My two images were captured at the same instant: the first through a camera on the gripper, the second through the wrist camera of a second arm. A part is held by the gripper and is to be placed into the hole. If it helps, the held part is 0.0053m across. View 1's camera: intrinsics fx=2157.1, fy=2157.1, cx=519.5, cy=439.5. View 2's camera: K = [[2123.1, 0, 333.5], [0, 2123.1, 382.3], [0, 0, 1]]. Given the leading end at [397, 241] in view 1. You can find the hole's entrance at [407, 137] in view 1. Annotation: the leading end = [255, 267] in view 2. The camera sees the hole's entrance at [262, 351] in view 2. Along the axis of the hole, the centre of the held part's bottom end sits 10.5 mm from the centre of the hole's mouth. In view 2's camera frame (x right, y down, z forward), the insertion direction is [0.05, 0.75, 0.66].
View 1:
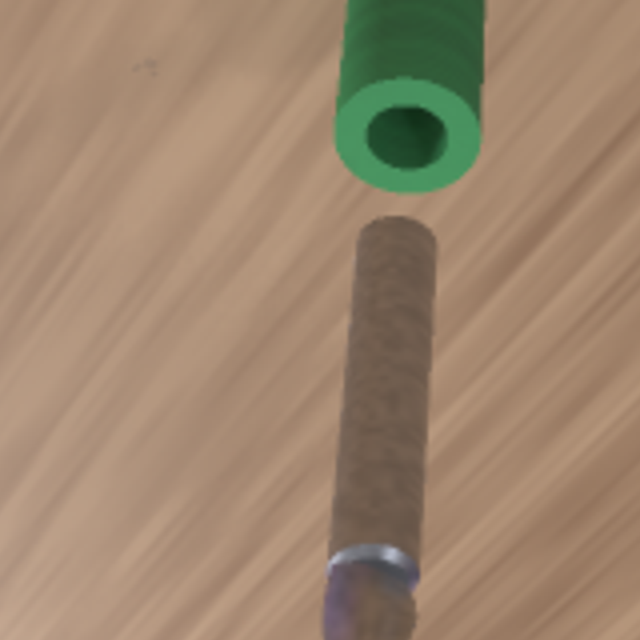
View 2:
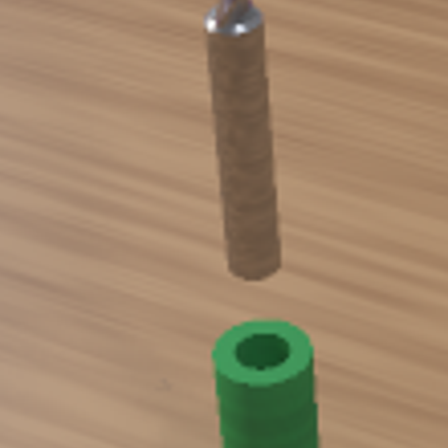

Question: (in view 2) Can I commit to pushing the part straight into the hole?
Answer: Yes. It's lined up and straight, so slide it straight in.
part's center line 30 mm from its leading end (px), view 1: [371, 602]
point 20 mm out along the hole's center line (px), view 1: [393, 343]
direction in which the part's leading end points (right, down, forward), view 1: [0.01, -0.73, 0.68]
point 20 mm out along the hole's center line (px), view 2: [248, 189]
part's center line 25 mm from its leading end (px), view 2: [235, 47]
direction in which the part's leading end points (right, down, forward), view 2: [0.04, 0.75, 0.66]
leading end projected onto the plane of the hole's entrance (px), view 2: [262, 350]
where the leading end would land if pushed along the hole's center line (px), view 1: [404, 137]
